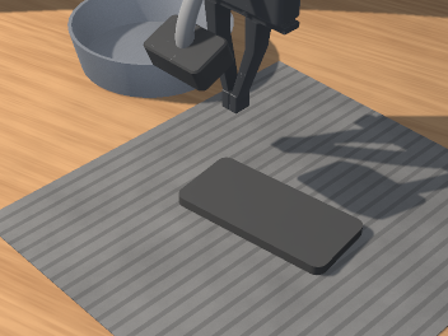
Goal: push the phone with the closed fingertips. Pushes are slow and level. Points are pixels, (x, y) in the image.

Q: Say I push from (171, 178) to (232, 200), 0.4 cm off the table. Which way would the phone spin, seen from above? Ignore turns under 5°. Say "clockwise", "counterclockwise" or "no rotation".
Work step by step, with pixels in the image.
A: In the image, it goes mostly right.
The center of mass is at (268, 212).
The push's line passes through the center of mass.
Pushing right, through the center of mass, slides it with almost no turn.
Answer: no rotation
